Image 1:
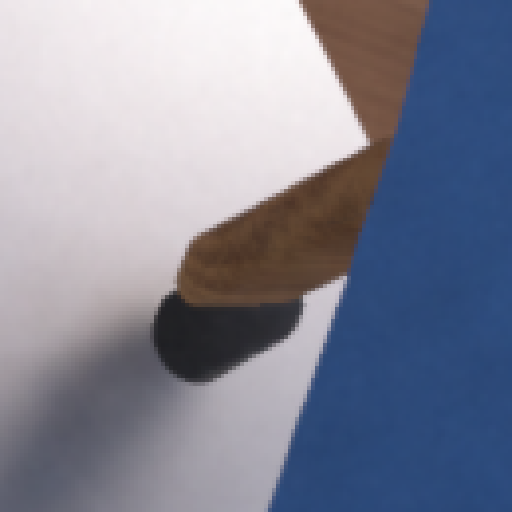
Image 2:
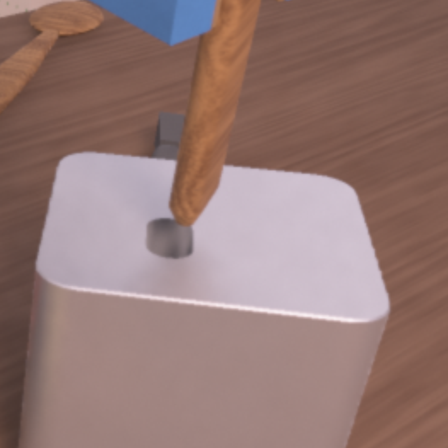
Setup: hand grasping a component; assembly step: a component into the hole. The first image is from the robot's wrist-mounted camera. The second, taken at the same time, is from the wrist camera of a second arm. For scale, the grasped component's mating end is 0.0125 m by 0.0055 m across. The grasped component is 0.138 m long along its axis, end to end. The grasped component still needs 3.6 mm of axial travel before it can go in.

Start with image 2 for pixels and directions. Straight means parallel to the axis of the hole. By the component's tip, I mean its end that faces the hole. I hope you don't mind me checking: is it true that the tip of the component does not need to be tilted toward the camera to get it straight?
No
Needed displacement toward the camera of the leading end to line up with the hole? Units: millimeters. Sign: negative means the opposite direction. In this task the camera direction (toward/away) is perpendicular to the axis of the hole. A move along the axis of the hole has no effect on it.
3
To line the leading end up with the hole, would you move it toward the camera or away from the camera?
toward
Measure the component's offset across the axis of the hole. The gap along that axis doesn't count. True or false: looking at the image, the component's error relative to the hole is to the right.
True
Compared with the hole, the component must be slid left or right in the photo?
Left
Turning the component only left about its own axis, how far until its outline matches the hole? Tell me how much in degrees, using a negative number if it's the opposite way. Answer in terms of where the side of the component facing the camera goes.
-22
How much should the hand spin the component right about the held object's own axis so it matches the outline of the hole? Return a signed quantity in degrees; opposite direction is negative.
22
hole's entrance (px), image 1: (230, 314)
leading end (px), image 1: (212, 285)
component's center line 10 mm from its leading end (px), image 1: (299, 241)
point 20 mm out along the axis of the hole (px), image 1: (366, 249)
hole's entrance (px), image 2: (169, 237)
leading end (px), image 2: (190, 213)
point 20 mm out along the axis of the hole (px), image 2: (189, 124)
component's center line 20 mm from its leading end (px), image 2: (211, 112)
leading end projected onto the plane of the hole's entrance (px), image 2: (186, 232)
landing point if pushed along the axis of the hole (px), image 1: (190, 297)
